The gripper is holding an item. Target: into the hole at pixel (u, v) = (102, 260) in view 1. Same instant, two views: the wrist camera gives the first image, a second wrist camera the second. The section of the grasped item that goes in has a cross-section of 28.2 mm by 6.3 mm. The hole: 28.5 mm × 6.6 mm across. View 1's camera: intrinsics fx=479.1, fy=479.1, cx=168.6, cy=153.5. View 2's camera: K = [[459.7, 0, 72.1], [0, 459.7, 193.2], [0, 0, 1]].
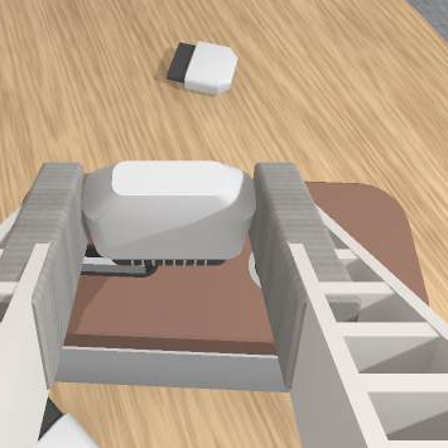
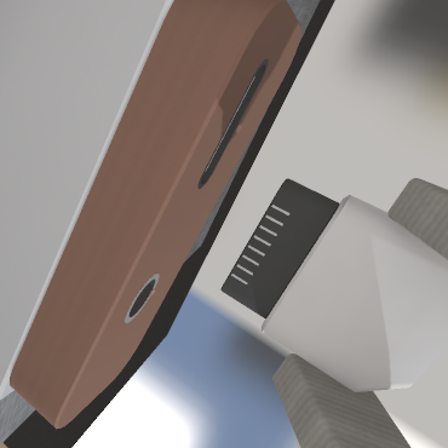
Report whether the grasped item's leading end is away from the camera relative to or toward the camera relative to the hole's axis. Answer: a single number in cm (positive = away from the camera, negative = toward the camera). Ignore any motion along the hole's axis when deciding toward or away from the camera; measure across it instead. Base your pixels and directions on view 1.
-0.75
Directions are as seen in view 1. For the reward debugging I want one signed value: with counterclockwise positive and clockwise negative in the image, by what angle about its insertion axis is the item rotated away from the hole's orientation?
2°
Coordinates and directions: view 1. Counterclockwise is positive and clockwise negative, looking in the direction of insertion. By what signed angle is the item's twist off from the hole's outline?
+2°
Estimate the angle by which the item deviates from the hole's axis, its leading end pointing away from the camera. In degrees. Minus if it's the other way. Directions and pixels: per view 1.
0
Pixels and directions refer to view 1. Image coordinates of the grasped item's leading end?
(169, 253)
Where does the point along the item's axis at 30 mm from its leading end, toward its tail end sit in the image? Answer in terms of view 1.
(169, 193)
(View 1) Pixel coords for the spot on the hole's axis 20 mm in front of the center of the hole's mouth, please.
(92, 229)
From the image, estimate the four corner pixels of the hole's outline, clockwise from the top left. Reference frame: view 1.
(52, 246), (154, 250), (153, 274), (48, 269)
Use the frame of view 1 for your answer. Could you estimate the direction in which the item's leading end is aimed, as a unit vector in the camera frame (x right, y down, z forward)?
[0.00, 0.55, 0.84]
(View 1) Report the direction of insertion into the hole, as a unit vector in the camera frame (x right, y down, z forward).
[0.00, 0.55, 0.84]
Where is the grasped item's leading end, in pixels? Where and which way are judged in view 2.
(252, 236)
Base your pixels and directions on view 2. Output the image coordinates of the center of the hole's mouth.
(231, 127)
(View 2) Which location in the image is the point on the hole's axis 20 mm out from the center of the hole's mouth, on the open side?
(323, 169)
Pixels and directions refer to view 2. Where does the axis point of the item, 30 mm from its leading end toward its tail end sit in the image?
(405, 322)
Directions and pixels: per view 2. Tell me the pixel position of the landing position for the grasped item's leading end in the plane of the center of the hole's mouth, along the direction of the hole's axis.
(189, 201)
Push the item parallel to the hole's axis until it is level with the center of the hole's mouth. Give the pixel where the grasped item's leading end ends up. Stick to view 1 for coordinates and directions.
(169, 274)
